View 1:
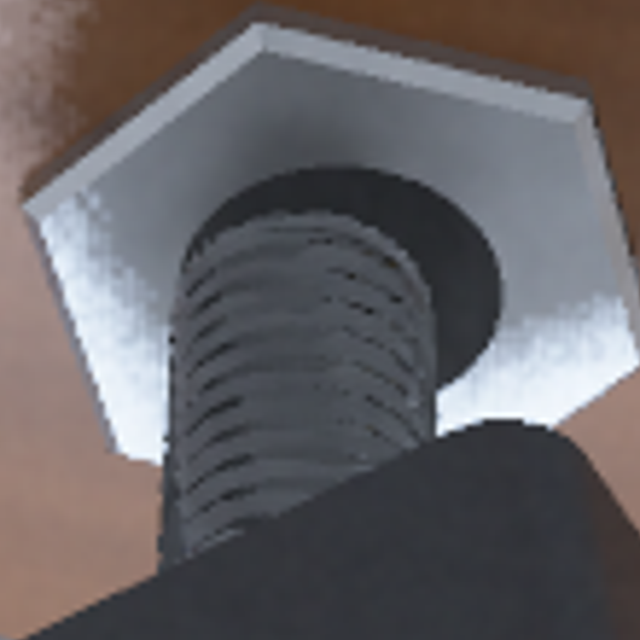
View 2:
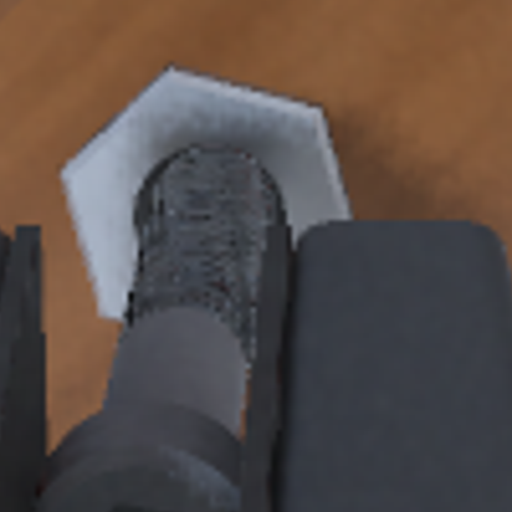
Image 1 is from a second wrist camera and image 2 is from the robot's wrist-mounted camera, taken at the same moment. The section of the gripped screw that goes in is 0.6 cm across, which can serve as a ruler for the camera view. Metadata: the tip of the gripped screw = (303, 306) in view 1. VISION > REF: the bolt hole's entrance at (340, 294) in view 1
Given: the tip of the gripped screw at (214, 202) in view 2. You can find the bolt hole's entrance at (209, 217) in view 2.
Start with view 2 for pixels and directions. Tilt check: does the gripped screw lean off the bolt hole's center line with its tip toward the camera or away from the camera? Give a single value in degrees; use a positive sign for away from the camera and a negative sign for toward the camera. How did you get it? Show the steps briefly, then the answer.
If it were straight, the gripped screw would be seen about 24° from end-on
It's seen about 24° from end-on
Its back end leans 24 - 24 = 0°
Answer: 0
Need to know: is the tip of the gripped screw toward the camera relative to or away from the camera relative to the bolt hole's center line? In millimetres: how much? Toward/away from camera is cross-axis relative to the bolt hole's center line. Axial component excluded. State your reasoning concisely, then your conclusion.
View 2: tip at (214, 202), bolt hole at (209, 217)
View 1: tip at (303, 306), bolt hole at (340, 294)
Let g be the gap along the axis, d the offset away from view 2's camera, and s the offset to the right in view 2
s ≈ 0.1 mm
In view 2 it looks -0.7 mm out along the axis: 0.41 g + 0.91 d = -0.7
In view 1 it looks 0.3 mm out along the axis: 0.64 g - 0.24 d - 0.73 s = 0.3
Solving: g = 0.3 mm, d = -0.9 mm
Answer: Toward, 0.9 mm
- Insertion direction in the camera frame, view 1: [0.09, -0.52, 0.85]
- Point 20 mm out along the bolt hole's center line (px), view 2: (172, 417)
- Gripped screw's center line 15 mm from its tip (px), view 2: (185, 343)
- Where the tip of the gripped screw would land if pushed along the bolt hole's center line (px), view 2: (214, 201)
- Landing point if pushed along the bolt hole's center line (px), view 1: (303, 300)
